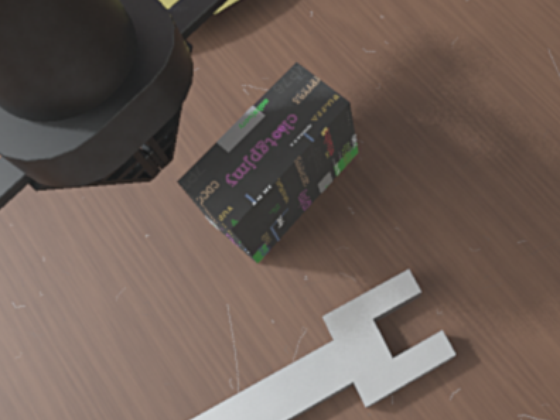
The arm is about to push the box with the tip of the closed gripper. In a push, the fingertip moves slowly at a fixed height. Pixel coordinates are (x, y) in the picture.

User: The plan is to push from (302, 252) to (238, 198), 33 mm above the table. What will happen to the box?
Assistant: It slides, and turns clockwise by about 20° (seen from above).
